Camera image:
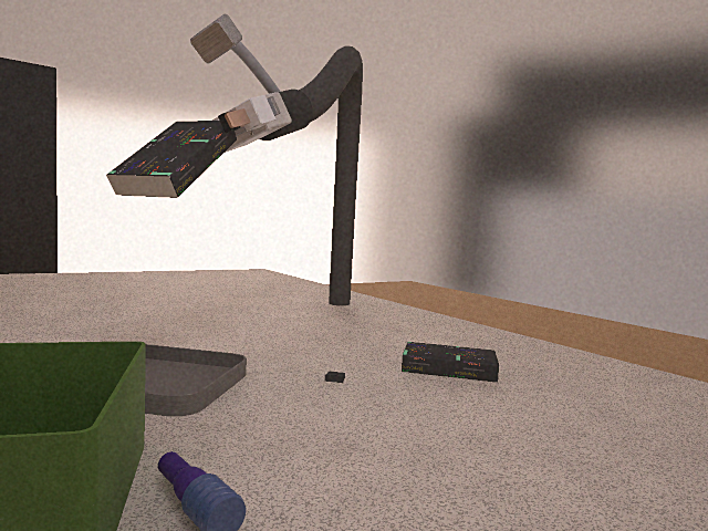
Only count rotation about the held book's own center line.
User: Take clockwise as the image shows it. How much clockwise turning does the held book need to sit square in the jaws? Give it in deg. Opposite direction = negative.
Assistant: -23

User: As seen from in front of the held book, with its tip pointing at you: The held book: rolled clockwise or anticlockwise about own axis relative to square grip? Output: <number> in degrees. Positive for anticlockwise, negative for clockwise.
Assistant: -23
